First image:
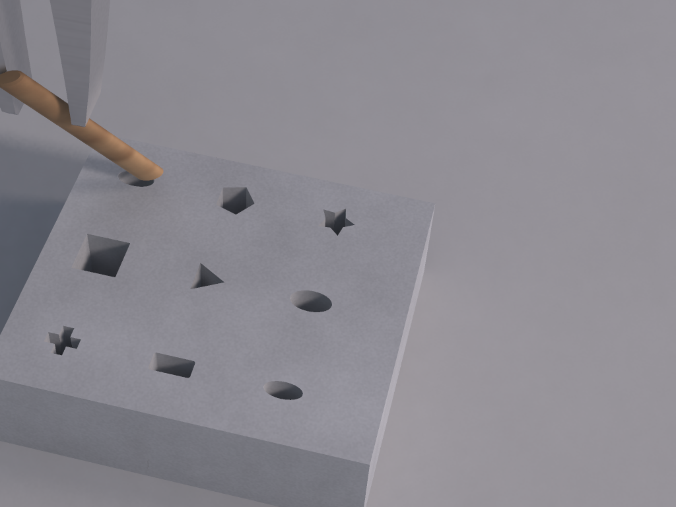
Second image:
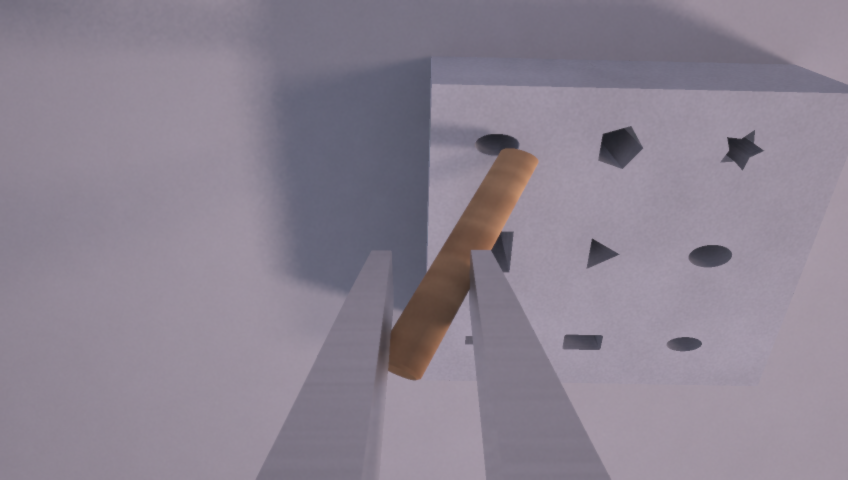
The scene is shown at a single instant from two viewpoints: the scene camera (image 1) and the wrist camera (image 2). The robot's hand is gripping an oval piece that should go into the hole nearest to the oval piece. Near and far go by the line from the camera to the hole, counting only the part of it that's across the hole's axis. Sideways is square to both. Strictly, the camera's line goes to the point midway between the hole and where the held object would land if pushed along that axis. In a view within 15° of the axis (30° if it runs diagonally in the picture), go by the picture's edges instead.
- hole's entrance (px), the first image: x=135, y=178
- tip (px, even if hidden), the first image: x=151, y=174
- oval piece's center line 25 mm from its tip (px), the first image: x=94, y=136
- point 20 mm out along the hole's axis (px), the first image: x=131, y=127
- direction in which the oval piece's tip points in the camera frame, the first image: [0.46, 0.34, 0.82]
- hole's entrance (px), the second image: x=496, y=145
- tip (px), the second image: x=520, y=155
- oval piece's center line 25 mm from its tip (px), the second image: x=475, y=232
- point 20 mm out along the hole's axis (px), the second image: x=507, y=178
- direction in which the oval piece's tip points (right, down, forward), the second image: [0.45, -0.70, 0.55]
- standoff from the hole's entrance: 4 mm
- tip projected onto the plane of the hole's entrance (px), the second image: x=517, y=149
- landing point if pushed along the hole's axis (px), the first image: x=151, y=184
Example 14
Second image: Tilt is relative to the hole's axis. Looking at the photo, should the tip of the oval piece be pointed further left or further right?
It should be pointed further left.
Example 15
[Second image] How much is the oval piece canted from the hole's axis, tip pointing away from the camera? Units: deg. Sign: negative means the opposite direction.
-11.0
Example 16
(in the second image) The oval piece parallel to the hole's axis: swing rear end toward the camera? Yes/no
yes
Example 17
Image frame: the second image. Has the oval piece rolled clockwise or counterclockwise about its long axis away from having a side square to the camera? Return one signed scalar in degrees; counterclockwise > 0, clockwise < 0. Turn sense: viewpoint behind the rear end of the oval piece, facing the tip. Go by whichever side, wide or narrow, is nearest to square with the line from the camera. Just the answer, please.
20.9
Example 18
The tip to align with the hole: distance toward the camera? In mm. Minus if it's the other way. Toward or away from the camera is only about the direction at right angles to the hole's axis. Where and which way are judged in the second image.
3
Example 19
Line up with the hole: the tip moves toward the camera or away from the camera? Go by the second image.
toward
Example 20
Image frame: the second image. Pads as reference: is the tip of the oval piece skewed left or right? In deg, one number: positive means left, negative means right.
-26.7
